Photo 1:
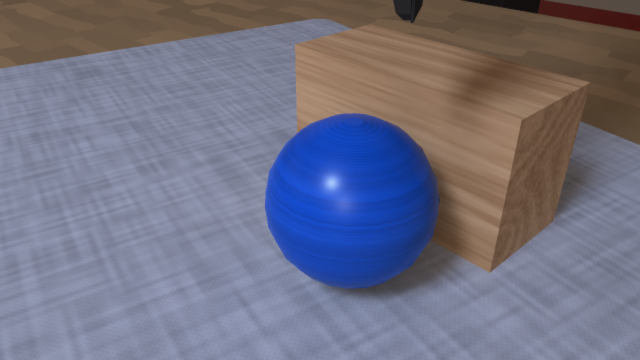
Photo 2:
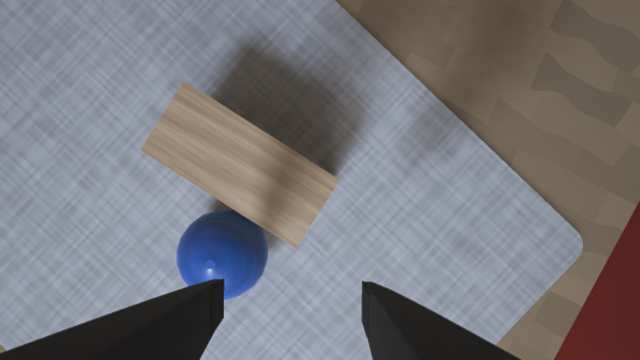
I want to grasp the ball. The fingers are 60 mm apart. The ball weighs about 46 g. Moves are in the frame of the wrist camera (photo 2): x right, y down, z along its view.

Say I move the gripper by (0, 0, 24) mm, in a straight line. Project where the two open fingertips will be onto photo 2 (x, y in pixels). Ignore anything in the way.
(236, 282) and (355, 283)

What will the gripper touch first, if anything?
Nothing

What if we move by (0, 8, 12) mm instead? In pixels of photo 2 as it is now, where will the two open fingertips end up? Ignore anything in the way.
(231, 306) and (358, 308)

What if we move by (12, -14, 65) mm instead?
(271, 240) and (368, 241)

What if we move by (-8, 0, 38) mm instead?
(229, 274) and (339, 276)
